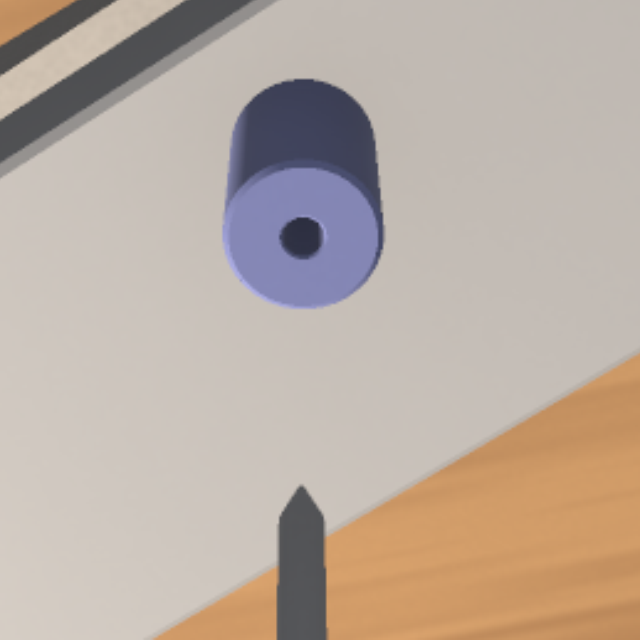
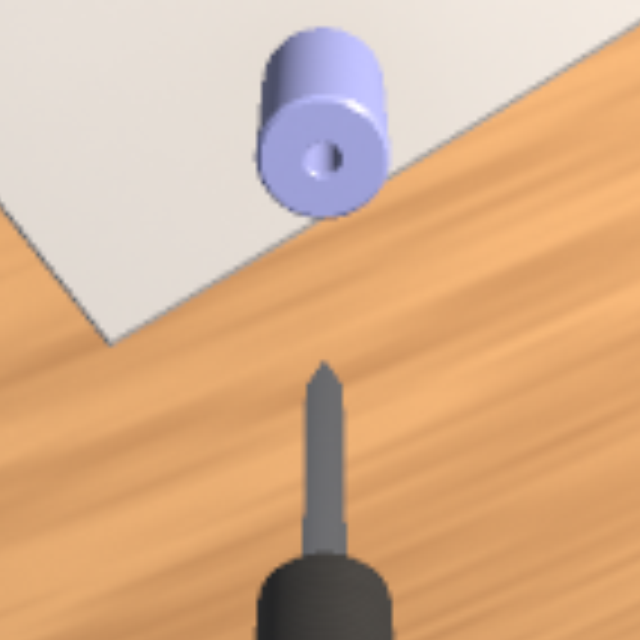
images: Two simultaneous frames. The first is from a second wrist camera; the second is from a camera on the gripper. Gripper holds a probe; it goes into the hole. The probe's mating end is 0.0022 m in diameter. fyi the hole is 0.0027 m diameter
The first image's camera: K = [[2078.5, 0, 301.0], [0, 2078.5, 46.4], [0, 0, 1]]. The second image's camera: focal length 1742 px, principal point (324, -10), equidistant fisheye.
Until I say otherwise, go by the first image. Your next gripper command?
It's lined up and straight, so push it straight in.

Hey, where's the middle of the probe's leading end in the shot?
(301, 488)

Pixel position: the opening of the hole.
(303, 237)

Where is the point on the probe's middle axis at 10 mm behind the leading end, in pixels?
(301, 599)

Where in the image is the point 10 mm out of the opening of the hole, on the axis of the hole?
(303, 302)

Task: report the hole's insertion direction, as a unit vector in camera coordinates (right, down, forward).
[0.00, -0.30, 0.96]

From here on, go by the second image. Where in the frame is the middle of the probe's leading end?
(324, 363)

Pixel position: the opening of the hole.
(322, 159)

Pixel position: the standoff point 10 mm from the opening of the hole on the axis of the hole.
(322, 212)

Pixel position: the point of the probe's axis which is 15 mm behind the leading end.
(324, 501)

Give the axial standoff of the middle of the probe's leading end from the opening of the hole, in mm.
32.2

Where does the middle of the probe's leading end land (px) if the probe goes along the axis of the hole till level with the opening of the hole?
(324, 159)

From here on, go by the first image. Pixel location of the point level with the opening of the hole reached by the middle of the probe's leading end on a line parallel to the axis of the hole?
(301, 237)
